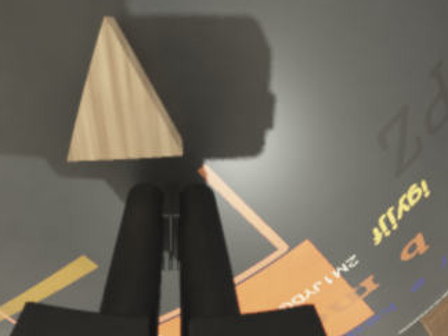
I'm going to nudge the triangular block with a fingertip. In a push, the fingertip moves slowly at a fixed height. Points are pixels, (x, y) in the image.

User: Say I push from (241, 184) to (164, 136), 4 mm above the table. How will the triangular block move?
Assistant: It slides along with almost no turn.
